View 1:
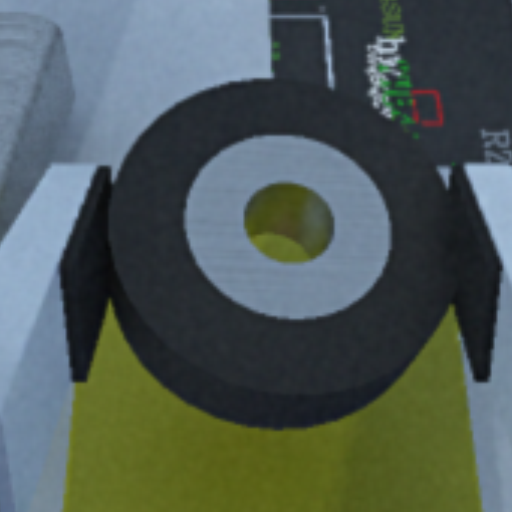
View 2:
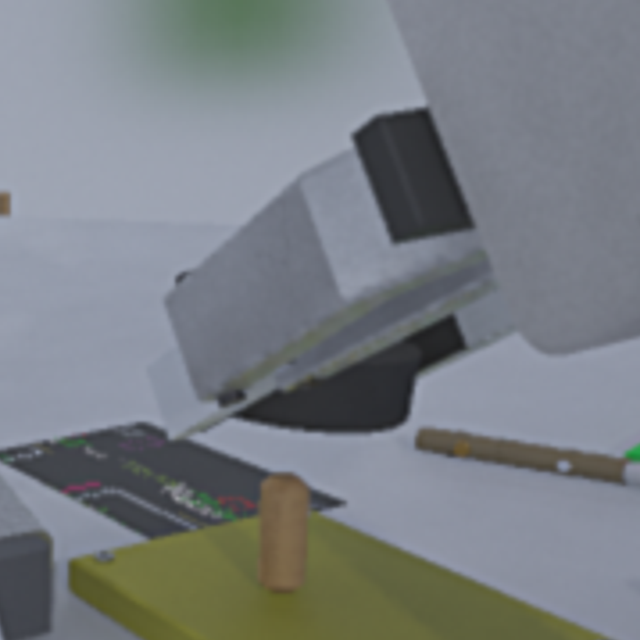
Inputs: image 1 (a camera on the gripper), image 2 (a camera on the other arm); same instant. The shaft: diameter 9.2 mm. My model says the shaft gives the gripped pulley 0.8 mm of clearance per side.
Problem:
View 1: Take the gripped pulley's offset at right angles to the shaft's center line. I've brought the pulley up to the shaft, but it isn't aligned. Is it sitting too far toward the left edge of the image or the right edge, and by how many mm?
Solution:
The right edge, 2.8 mm
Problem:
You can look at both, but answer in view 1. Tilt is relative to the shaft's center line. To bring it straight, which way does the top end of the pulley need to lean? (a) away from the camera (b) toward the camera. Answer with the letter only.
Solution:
a
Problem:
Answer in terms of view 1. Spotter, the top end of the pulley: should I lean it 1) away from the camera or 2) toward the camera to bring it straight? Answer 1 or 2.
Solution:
1
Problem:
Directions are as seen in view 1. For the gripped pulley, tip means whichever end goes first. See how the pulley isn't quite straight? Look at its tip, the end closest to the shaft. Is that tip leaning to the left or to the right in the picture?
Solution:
Left
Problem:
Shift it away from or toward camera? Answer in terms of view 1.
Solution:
Toward
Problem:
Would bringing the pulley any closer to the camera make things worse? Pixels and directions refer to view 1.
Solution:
No
